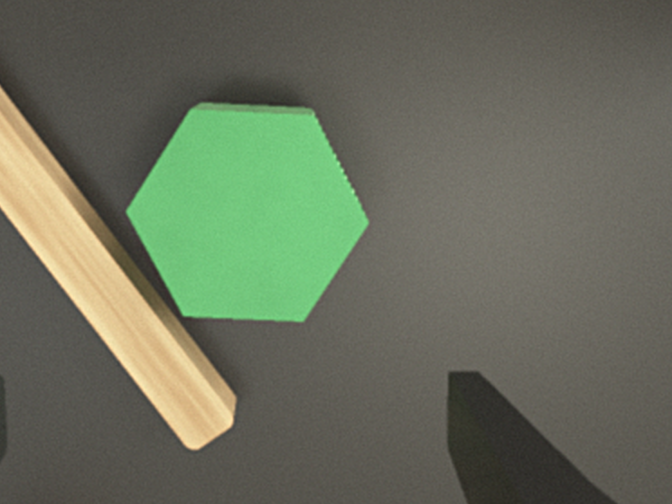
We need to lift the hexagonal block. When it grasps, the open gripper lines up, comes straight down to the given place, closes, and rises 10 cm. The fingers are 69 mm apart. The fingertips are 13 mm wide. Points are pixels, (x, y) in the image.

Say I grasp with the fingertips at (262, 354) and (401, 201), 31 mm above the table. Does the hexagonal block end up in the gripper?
No.
